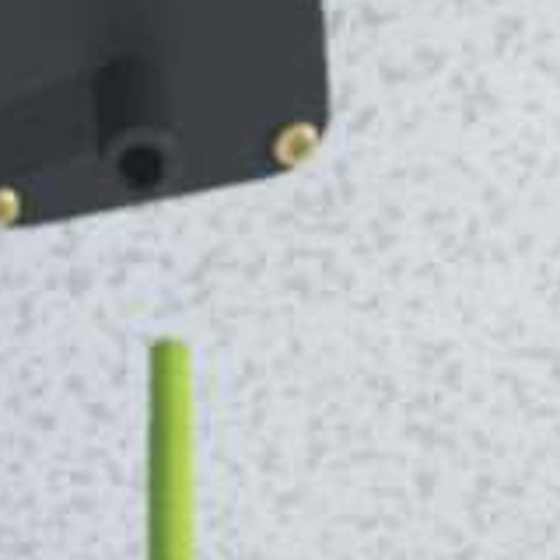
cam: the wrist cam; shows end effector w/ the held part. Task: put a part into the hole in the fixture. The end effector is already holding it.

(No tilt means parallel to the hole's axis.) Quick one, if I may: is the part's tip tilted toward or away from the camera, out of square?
Toward
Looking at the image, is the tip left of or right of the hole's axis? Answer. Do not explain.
Right
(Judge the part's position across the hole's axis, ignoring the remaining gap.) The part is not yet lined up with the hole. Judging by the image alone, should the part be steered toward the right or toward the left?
Toward the left
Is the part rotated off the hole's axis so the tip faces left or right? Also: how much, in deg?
Right, 4°
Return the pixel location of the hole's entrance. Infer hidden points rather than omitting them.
[140, 168]
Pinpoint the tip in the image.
[169, 353]
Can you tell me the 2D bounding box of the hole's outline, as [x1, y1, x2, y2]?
[115, 144, 165, 191]
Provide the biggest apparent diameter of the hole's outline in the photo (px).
51 px
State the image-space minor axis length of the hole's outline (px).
46 px
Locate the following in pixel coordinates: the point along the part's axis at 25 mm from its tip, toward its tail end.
[170, 527]
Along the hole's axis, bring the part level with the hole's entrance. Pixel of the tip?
[147, 171]
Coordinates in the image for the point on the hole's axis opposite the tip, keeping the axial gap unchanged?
[161, 350]
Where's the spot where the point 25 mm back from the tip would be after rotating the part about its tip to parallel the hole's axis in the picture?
[186, 497]
